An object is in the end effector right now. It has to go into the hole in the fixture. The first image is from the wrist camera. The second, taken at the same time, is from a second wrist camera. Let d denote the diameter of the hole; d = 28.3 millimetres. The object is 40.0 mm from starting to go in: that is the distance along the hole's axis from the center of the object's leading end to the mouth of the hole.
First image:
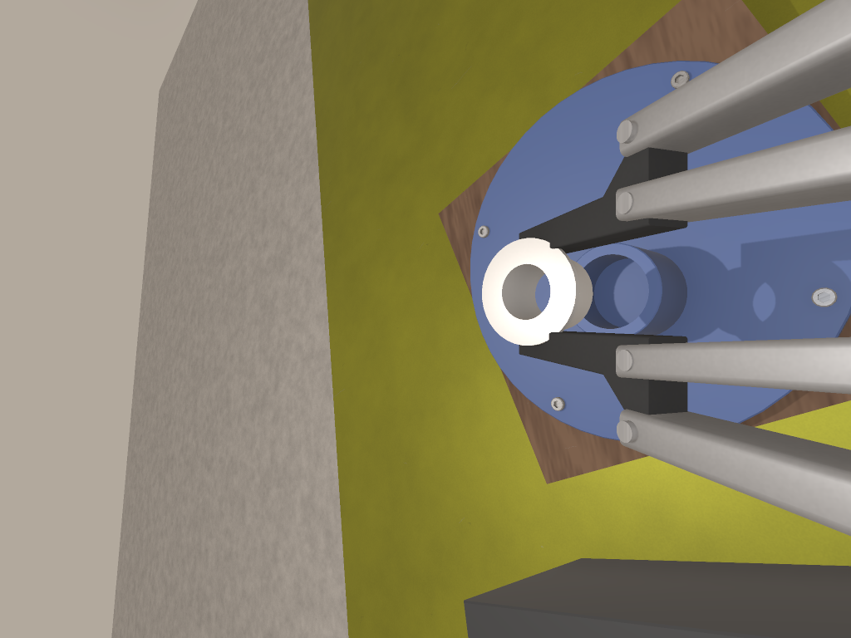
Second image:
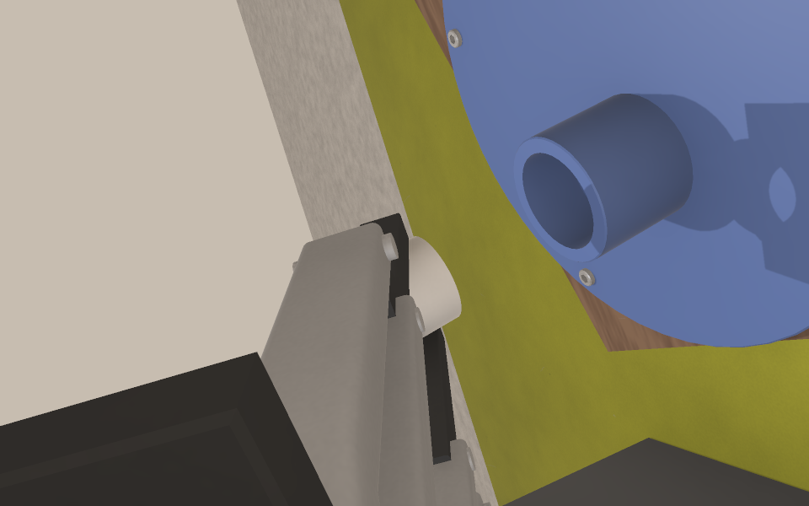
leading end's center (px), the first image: (557,293)
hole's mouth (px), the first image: (609,291)
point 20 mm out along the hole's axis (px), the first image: (585,289)
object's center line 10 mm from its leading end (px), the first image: (541,292)
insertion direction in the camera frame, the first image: [0.70, 0.00, 0.71]
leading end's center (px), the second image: (434,277)
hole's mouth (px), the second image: (556,201)
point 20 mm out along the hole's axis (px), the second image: (496,234)
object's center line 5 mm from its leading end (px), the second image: (418,286)
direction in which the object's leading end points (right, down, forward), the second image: [0.84, -0.45, 0.30]
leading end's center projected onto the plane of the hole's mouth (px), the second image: (558,209)
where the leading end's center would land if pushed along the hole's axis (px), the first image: (609,297)

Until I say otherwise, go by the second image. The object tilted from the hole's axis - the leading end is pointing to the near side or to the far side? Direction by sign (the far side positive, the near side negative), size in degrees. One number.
0

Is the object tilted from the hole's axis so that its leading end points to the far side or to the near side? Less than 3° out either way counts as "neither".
neither

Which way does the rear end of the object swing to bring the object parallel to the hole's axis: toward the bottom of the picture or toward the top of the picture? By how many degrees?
0°

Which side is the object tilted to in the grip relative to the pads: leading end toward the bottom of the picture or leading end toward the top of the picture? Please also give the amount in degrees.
0°
